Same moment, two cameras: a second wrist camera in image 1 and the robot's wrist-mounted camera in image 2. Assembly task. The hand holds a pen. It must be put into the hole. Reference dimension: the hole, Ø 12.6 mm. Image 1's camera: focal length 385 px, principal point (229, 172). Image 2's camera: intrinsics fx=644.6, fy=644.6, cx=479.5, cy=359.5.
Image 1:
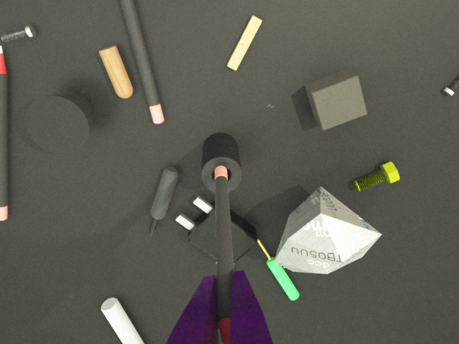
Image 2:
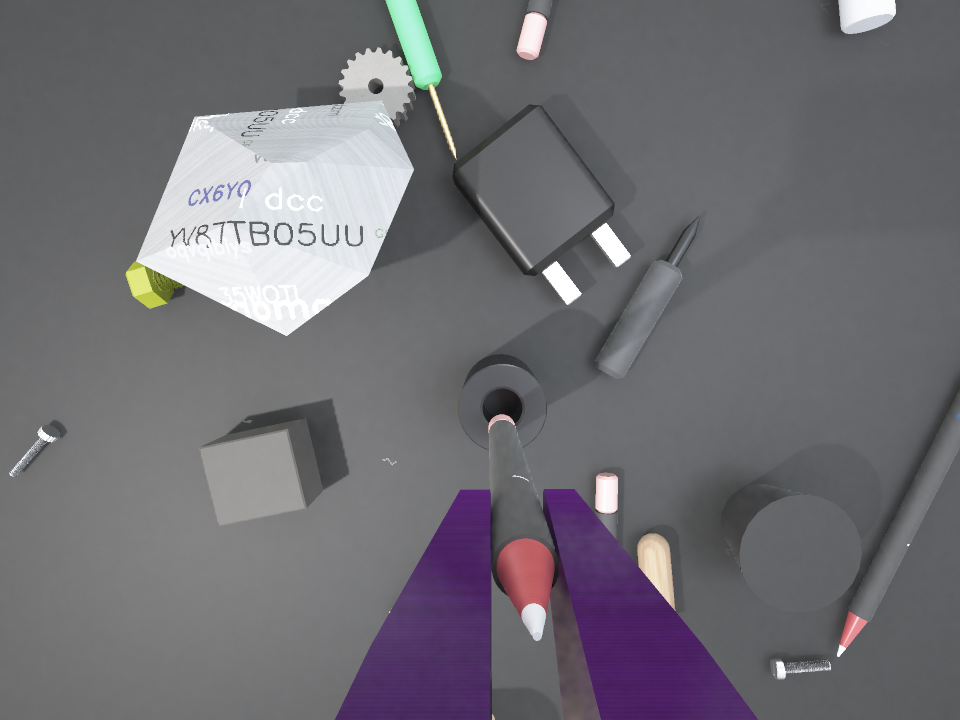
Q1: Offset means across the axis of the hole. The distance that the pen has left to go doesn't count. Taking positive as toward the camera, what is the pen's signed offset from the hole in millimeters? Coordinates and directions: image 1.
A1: +5.4 mm
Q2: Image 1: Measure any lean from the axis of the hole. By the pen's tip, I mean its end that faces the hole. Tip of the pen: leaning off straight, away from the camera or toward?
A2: Toward
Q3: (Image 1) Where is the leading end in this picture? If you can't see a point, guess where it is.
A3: (220, 170)
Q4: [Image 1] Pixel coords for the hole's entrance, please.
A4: (221, 176)
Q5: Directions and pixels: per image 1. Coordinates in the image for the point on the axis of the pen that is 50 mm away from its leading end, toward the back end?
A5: (222, 214)
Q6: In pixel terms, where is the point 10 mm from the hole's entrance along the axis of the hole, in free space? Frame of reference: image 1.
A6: (222, 183)
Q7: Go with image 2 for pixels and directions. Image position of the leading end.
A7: (501, 427)
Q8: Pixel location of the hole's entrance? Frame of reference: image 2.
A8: (502, 408)
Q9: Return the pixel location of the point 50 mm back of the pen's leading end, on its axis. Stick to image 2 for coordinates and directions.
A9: (506, 456)
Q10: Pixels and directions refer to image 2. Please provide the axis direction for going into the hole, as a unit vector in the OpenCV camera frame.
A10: [0.02, -0.08, 1.00]
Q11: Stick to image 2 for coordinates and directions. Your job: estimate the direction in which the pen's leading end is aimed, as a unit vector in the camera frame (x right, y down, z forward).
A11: [0.01, -0.03, 1.00]
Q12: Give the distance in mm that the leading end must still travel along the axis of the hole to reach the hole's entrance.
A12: 2.1 mm
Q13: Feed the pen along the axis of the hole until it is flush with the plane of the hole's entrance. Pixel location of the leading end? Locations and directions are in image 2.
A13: (501, 425)
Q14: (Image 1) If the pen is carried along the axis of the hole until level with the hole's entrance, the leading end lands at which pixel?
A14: (220, 169)
